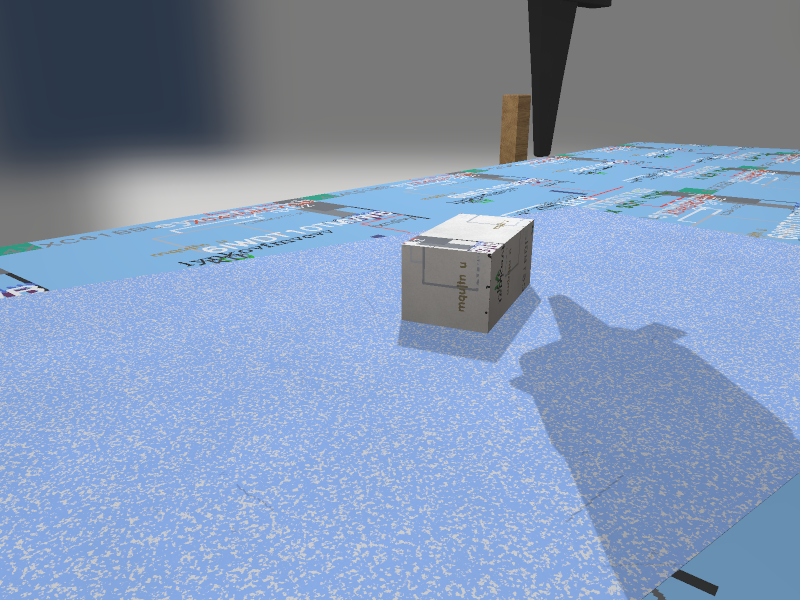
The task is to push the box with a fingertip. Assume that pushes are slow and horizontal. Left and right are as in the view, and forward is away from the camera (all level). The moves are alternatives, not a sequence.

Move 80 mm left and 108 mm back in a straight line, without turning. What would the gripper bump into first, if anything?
Nothing

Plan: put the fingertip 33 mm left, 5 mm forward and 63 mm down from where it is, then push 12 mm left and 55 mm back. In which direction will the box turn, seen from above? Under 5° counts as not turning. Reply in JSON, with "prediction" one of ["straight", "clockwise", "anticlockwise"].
{"prediction": "straight"}

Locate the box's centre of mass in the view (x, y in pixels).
(472, 266)

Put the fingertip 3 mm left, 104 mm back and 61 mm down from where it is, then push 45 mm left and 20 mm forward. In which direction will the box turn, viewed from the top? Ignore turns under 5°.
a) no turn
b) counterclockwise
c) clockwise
c

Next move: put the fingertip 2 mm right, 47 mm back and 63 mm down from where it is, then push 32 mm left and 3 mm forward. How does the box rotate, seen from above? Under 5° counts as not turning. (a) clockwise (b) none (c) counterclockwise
c

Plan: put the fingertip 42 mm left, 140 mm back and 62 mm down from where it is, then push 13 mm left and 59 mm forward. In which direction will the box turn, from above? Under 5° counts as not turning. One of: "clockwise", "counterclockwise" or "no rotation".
clockwise
